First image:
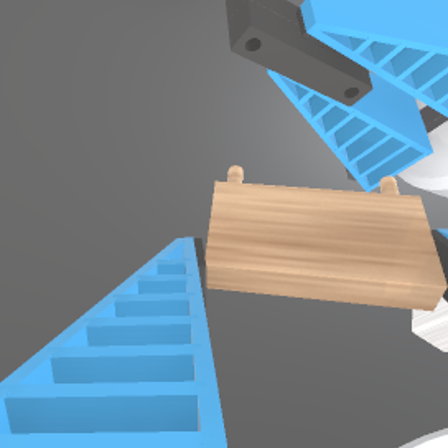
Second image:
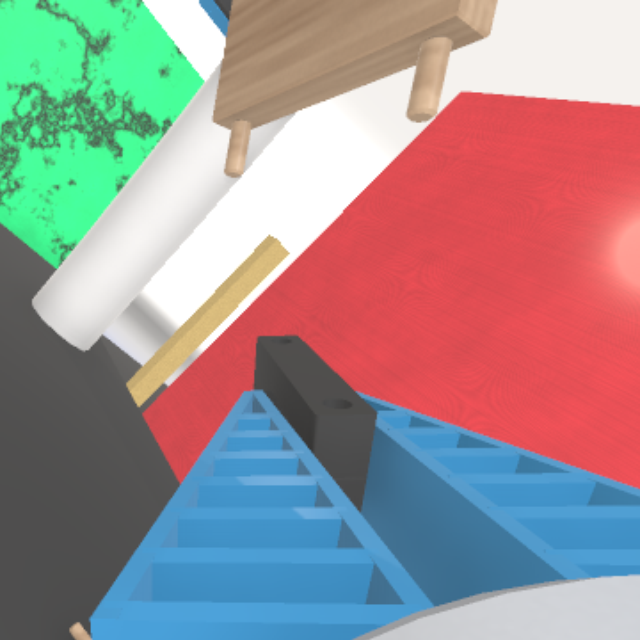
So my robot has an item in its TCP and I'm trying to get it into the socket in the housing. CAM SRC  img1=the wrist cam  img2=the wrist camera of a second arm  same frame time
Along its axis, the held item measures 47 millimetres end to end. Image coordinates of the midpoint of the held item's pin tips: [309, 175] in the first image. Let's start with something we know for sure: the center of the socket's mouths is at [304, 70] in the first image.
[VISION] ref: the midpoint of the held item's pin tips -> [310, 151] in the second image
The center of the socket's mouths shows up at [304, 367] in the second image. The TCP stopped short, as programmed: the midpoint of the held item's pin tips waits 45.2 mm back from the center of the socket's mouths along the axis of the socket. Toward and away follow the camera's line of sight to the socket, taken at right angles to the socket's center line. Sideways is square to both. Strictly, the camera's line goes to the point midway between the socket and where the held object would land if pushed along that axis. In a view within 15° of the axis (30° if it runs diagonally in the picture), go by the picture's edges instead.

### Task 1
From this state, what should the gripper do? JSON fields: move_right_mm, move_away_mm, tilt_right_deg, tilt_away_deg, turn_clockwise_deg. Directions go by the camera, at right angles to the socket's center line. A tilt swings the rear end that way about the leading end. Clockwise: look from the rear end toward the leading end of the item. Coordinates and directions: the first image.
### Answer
{"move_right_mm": 4.3, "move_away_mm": 1.9, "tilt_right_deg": 3, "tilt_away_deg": 20, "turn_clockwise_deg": 32}
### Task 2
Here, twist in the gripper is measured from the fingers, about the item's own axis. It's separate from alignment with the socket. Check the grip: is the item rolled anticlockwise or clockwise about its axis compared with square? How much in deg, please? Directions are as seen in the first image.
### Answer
1° clockwise
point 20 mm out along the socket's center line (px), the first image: [313, 113]
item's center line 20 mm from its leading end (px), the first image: [313, 217]
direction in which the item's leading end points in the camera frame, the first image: [0.17, -0.71, 0.68]
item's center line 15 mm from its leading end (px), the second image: [325, 74]
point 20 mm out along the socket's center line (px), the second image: [314, 279]
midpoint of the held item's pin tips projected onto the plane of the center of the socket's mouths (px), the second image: [290, 362]
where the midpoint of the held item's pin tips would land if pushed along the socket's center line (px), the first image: [291, 70]
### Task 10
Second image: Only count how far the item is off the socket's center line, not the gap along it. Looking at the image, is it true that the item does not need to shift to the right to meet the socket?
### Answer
No
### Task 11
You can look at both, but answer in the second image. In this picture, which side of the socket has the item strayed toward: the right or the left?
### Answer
It has strayed toward the left.
